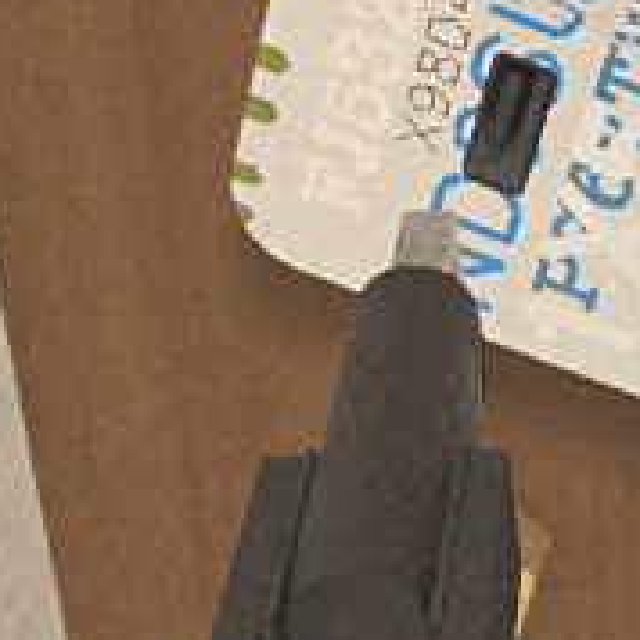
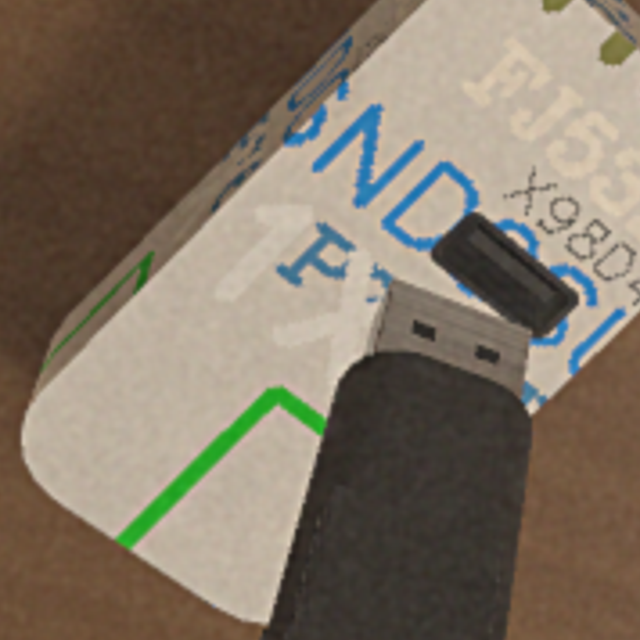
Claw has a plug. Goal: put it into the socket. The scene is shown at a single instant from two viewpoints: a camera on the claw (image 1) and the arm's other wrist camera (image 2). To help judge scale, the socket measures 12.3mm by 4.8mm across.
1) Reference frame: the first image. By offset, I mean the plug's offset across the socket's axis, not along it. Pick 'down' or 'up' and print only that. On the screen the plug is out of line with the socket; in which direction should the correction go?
up

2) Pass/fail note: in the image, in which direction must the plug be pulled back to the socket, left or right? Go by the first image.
Right

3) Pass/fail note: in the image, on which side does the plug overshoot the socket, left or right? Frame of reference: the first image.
Left

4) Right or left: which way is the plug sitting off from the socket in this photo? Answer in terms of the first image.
left

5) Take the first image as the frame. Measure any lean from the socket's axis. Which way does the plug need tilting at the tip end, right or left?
Right

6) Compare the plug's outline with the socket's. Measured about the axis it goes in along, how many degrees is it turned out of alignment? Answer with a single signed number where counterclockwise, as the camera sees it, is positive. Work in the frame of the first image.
+20 degrees

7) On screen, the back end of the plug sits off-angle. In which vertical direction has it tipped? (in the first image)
Down
